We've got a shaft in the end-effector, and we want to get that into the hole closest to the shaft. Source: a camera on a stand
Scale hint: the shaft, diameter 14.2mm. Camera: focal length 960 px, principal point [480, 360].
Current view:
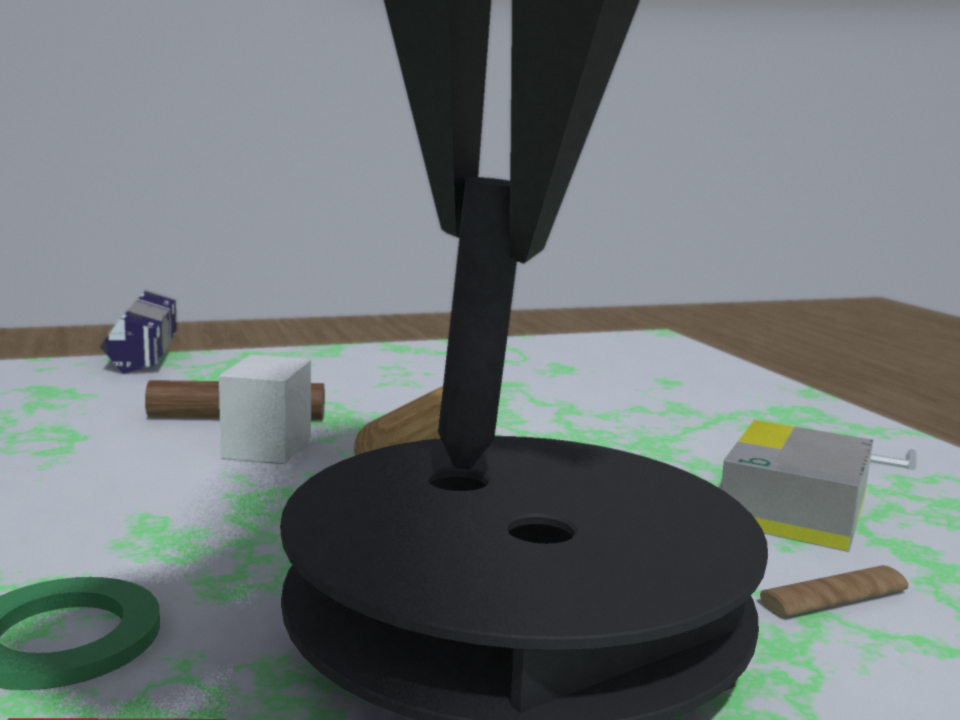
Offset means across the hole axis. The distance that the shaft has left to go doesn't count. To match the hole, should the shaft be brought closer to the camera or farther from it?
Closer

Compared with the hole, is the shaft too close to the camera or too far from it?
Too far

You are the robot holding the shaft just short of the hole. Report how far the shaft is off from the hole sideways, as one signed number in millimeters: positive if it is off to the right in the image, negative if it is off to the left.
+1 mm

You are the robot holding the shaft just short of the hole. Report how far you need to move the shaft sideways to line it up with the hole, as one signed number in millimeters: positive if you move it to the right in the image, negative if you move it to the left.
-1 mm

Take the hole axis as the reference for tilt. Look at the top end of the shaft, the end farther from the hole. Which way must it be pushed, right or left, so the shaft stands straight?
Left

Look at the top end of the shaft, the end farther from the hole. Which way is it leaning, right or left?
Right

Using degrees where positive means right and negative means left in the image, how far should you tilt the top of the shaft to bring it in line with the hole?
-4°

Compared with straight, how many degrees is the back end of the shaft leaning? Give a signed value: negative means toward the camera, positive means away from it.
-2°
